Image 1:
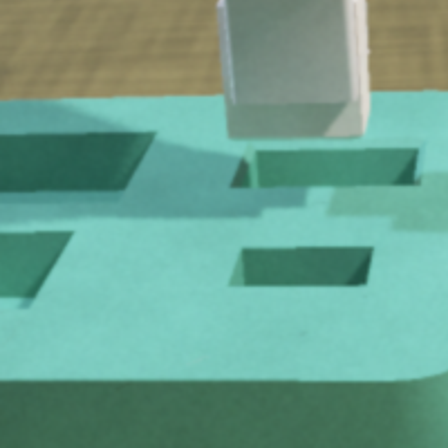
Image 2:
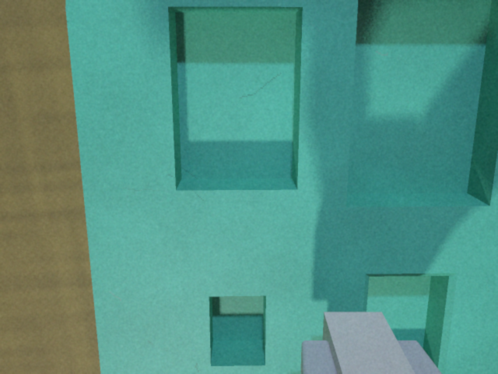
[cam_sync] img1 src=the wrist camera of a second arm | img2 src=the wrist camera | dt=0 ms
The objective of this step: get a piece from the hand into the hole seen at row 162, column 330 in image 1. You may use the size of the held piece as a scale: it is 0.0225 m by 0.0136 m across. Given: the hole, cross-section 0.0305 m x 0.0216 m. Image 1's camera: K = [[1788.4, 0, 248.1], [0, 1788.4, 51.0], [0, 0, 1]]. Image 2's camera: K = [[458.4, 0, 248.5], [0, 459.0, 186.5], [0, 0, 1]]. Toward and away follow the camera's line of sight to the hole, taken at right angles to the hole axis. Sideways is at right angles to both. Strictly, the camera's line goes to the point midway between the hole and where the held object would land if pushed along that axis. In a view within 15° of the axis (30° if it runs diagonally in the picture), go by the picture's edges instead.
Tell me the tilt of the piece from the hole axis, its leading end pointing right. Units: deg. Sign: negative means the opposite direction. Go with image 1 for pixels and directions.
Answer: +0.2

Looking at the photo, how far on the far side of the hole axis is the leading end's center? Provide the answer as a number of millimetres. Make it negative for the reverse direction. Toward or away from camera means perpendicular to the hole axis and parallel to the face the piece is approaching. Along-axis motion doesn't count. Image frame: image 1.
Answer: -18

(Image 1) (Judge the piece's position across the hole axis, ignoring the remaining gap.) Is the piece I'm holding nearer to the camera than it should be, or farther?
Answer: It's nearer than it should be.

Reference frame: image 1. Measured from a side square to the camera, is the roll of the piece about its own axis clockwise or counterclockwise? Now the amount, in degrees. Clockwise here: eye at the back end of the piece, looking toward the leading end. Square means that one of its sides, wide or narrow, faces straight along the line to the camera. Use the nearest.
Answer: 7.8° clockwise
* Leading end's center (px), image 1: x=300, y=127
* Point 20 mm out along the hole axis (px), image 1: x=324, y=55
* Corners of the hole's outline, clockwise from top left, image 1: x=255, y=143, x=419, y=140, x=412, y=182, x=238, y=185
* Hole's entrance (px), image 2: x=406, y=329
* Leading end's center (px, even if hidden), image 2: x=349, y=351
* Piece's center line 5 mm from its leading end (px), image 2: x=353, y=364
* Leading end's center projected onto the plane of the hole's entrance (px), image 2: x=337, y=322
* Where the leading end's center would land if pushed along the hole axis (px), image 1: x=304, y=201

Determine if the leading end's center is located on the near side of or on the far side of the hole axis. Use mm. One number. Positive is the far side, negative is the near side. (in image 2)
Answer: -11
